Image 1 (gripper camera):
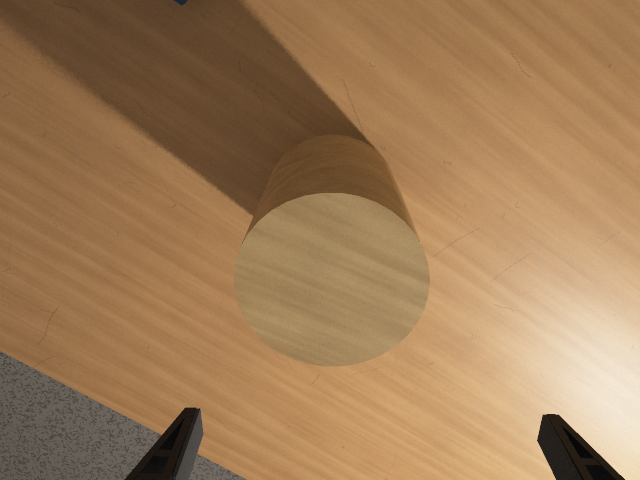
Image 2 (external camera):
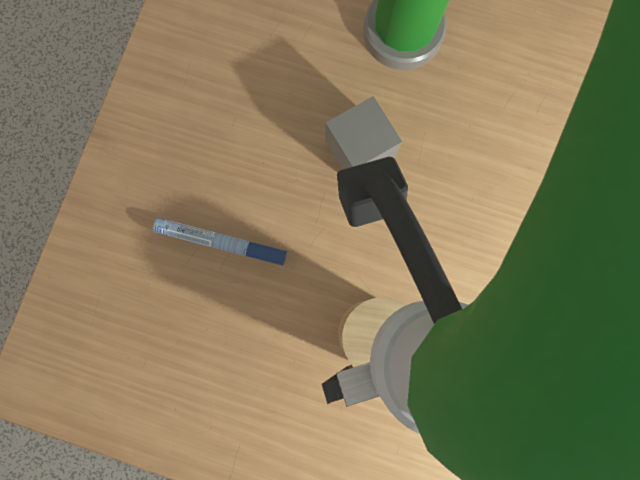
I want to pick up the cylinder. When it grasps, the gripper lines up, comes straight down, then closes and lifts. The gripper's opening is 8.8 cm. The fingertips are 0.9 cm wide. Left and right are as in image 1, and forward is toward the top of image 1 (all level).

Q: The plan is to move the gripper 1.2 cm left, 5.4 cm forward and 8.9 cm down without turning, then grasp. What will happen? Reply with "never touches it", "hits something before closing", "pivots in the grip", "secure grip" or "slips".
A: never touches it
